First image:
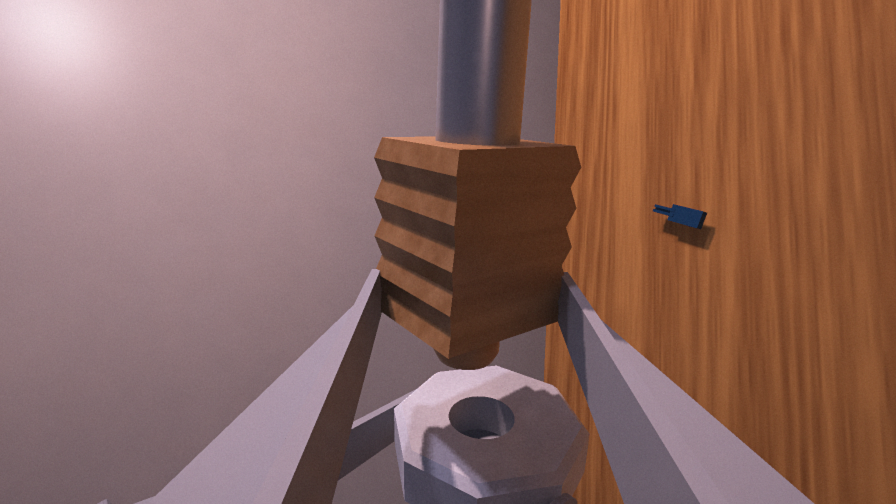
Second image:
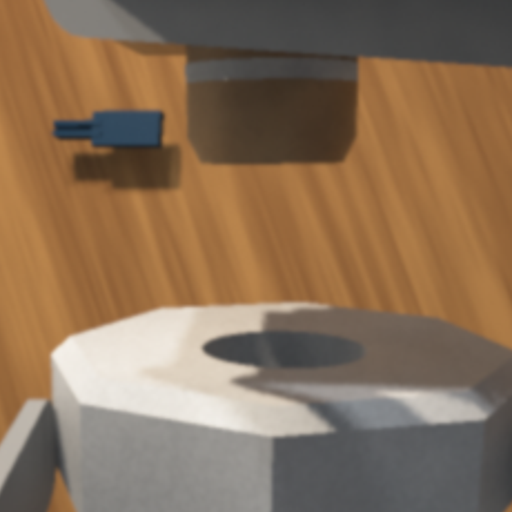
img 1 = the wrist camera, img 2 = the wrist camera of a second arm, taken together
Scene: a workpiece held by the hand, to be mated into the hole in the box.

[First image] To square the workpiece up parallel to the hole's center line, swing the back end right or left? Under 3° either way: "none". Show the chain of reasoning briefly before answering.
Tip at (465, 355)
50 mm back along its center line: (475, 172)
If it were straight, that would be at (471, 174)
The difference has a component of 4.1 px right
At about 4.14 px/mm, that's 4.1 / 4.14 = 1.0 mm
Its back end leans asin(1.0 / 50) = 1° that way, so its tip points left
So: none

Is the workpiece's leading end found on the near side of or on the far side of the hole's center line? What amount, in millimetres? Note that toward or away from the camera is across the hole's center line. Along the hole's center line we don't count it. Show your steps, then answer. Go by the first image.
The first image: tip at (465, 355), hole at (481, 416)
The second image: tip at (271, 162), hole at (284, 348)
Let g be the gap along the axis, d the offset away from the first image's camera, and s the offset to the right in the first image
s ≈ -5.3 mm
In the first image it looks 15.5 mm out along the axis: 0.79 g + 0.62 d + 0.01 s = 15.5
In the second image it looks -1.8 mm across the axis (right is positive): -0.74 d + 0.67 s = -1.8
Solving: g = 21.5 mm, d = -2.4 mm
So: Near side, 2.4 mm

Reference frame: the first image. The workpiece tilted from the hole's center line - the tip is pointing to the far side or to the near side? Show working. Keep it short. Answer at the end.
If it were straight, the workpiece would be seen about 58° from end-on
It's seen about 61° from end-on
Its back end leans 61 - 58 = 3° to the far side, so its tip points to the near side
So: Near side

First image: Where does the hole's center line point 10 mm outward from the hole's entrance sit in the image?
(482, 387)

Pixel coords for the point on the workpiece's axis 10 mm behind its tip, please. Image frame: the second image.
(271, 65)

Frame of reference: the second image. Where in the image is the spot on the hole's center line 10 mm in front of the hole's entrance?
(286, 263)

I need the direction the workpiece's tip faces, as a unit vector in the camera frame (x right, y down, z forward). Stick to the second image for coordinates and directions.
[0.01, 0.98, 0.21]

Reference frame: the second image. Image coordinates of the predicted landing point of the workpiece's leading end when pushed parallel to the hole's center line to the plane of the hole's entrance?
(267, 359)

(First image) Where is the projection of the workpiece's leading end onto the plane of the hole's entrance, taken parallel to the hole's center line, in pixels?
(463, 420)

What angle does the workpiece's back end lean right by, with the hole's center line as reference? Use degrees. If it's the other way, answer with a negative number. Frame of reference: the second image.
-1

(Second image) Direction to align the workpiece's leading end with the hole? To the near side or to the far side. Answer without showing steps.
Far side
